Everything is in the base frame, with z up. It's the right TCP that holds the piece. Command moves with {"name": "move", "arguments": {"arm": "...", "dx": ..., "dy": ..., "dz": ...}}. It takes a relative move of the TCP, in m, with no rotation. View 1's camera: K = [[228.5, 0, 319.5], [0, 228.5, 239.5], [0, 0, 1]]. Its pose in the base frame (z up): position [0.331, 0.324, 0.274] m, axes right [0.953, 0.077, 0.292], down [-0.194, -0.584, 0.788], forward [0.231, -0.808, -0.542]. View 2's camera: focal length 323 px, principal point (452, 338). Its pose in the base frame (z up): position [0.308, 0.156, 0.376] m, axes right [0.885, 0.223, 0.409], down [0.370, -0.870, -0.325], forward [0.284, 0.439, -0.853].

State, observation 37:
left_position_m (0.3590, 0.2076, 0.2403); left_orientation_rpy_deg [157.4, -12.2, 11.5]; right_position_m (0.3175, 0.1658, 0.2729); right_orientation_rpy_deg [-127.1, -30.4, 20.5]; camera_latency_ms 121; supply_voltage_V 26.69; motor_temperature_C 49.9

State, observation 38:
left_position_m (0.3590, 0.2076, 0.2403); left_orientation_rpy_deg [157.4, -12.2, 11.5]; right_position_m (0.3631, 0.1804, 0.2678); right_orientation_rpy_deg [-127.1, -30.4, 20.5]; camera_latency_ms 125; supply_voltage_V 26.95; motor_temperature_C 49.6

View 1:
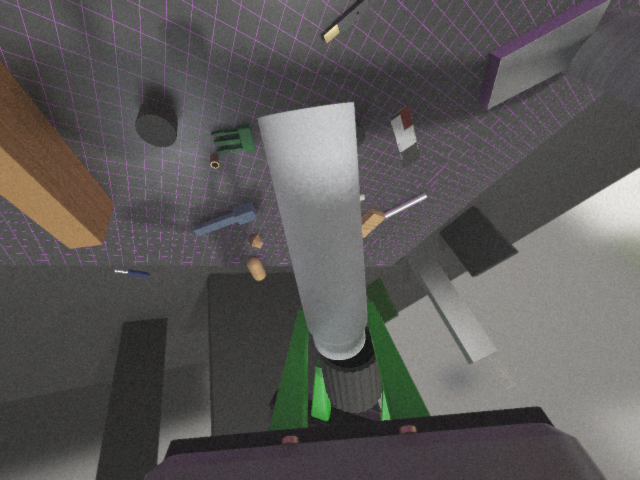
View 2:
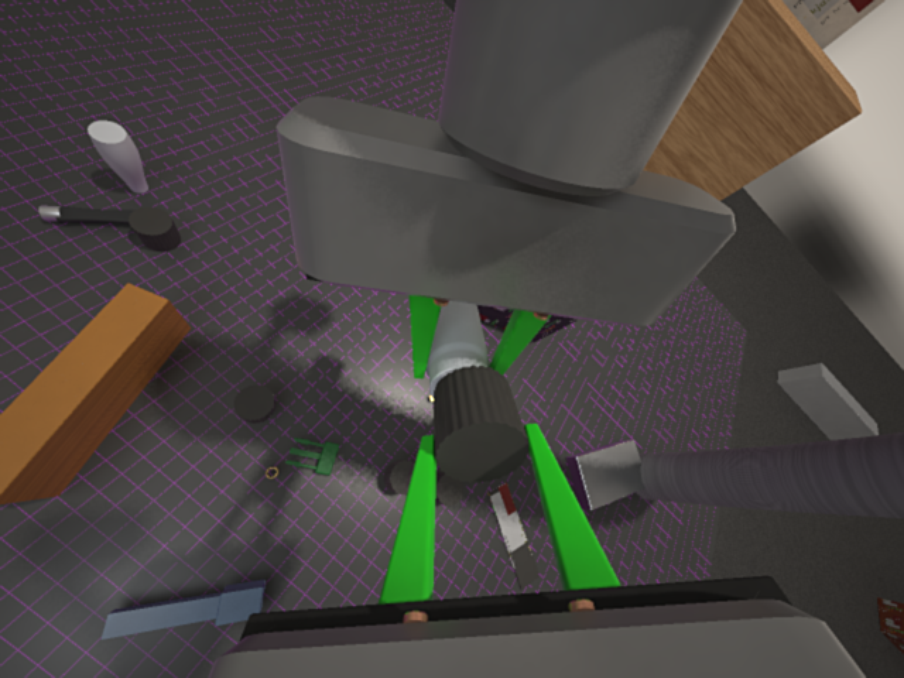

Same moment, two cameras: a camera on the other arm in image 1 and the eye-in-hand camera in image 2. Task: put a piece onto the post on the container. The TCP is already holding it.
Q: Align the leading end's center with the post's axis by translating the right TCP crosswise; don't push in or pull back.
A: {"name": "move", "arguments": {"arm": "right", "dx": -0.0036, "dy": -0.0015, "dz": -0.0022}}

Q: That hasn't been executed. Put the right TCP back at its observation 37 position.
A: {"name": "move", "arguments": {"arm": "right", "dx": -0.0456, "dy": -0.0146, "dz": 0.0051}}

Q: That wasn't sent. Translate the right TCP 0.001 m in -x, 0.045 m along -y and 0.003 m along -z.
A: {"name": "move", "arguments": {"arm": "right", "dx": -0.0010, "dy": -0.0450, "dz": -0.0030}}
